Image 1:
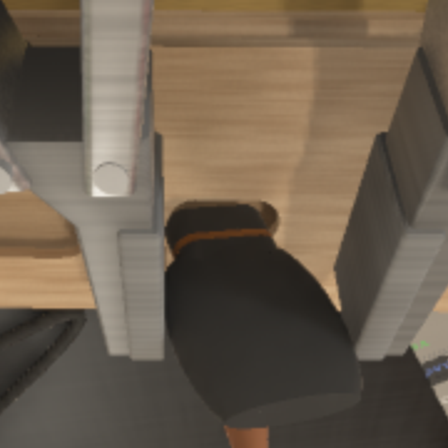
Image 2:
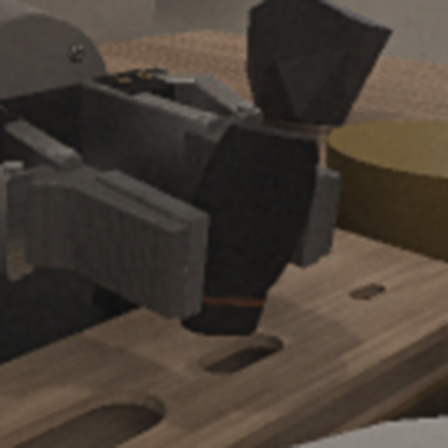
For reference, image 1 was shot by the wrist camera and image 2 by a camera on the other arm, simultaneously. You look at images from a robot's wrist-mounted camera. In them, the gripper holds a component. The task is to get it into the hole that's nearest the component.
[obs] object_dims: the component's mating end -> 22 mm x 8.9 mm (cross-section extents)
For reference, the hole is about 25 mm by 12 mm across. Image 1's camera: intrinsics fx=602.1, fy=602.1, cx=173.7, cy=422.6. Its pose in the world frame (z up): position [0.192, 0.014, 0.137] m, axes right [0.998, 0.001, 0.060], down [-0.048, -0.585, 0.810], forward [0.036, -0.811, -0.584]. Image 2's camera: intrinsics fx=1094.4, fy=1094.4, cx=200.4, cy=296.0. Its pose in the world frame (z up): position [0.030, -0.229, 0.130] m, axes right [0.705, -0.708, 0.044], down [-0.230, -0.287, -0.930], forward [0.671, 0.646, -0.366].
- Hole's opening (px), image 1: (223, 223)
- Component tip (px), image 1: (211, 222)
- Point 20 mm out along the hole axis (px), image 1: (227, 283)
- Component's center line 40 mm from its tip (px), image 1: (277, 371)
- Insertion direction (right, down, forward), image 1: [0.01, -0.81, 0.59]
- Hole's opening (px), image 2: (241, 353)
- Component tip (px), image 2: (218, 328)
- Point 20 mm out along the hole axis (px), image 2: (241, 276)
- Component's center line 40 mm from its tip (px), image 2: (265, 168)
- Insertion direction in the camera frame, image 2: [0.01, 0.91, 0.41]
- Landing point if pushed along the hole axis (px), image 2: (218, 351)
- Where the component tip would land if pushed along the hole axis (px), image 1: (211, 205)
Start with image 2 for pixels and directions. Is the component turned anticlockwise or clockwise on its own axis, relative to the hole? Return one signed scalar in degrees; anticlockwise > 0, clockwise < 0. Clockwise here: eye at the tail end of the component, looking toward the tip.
-8
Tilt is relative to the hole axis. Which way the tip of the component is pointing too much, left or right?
It points too much to the left.
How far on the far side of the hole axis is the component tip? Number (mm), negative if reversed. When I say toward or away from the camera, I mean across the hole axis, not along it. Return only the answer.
1.0
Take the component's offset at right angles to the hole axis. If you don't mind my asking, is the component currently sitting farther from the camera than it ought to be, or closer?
farther
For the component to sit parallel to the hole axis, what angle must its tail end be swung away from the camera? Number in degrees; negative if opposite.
-8
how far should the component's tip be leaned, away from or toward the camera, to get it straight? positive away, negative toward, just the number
+8°
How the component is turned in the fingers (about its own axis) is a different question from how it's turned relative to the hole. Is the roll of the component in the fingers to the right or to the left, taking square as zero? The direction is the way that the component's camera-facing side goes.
Left
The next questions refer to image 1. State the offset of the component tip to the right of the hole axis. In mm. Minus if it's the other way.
-2.6
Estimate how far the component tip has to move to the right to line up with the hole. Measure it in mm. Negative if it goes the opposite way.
2.6
